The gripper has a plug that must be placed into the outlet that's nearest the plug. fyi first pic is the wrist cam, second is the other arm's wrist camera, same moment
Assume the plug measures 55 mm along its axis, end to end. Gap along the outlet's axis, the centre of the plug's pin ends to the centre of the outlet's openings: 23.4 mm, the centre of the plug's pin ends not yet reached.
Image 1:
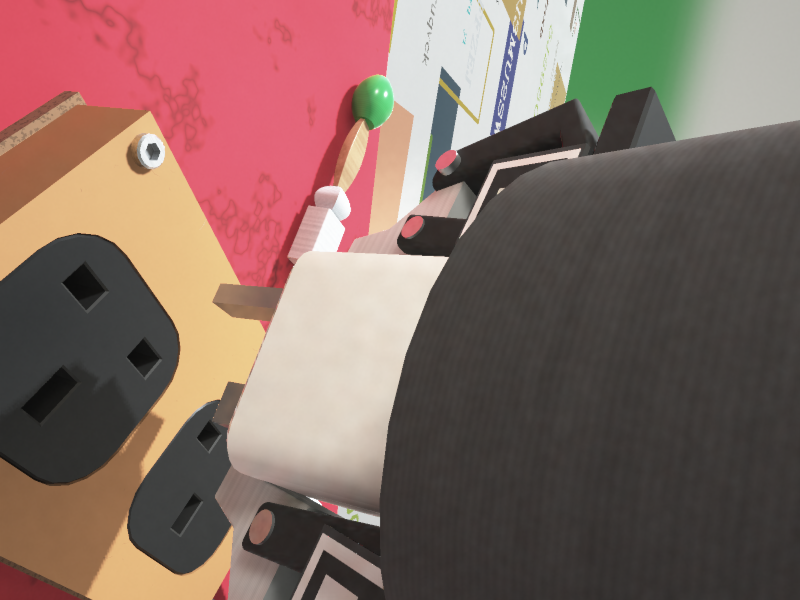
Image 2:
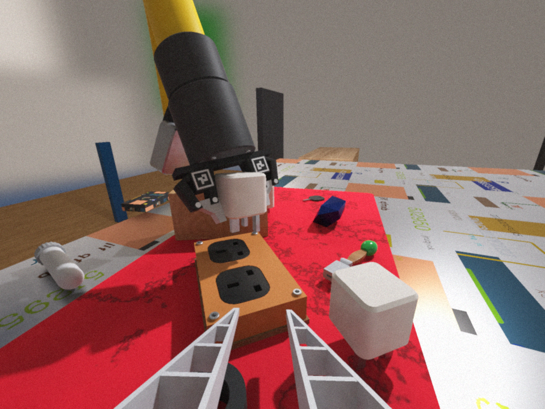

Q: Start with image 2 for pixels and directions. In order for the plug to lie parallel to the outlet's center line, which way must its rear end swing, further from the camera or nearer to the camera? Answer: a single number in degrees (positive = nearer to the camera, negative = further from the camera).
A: 7

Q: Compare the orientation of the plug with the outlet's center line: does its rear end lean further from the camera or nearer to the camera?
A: further

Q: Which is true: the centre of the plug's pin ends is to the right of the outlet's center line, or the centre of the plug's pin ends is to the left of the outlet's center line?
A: right

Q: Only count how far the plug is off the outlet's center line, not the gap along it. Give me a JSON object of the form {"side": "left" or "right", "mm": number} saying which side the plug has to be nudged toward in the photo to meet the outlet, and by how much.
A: {"side": "left", "mm": 15}

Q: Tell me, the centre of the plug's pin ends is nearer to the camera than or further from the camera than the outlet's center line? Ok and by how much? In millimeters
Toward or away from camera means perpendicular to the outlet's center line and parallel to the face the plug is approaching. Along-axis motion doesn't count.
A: 7 mm nearer

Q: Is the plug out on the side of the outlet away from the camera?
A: No

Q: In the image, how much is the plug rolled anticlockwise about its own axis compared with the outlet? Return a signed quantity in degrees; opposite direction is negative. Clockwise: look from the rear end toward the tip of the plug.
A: 16
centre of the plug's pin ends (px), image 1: (239, 367)
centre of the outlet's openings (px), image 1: (82, 362)
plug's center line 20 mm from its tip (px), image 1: (323, 381)
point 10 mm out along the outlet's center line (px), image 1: (121, 375)
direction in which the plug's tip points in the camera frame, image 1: [-0.90, -0.08, 0.42]
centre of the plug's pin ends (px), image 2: (241, 230)
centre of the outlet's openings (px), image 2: (228, 249)
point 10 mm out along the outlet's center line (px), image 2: (227, 240)
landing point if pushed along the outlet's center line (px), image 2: (243, 251)
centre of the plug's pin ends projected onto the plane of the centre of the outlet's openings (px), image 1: (152, 342)
